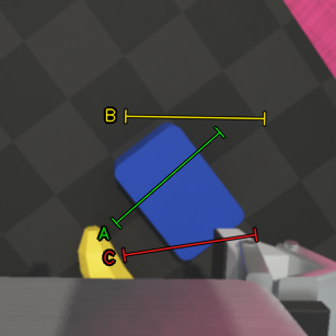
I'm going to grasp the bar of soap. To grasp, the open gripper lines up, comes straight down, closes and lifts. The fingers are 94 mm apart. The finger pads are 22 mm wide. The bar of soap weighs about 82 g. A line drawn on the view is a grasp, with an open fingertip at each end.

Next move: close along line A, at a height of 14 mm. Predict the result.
It's held firmly, and lifts cleanly.
